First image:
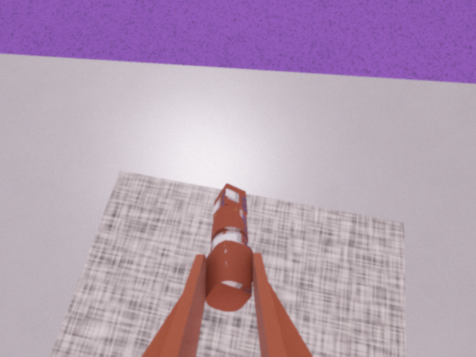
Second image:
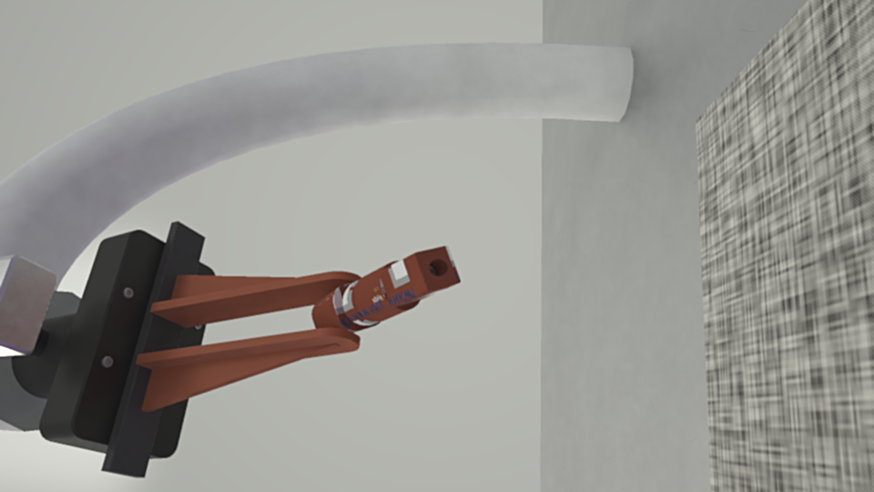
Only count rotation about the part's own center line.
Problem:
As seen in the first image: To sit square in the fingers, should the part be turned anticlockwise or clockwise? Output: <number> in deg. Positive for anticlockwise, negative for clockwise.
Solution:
+30
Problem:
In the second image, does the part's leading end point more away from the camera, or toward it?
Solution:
Toward
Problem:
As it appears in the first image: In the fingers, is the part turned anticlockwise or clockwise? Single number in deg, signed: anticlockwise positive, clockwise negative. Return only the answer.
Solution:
-30
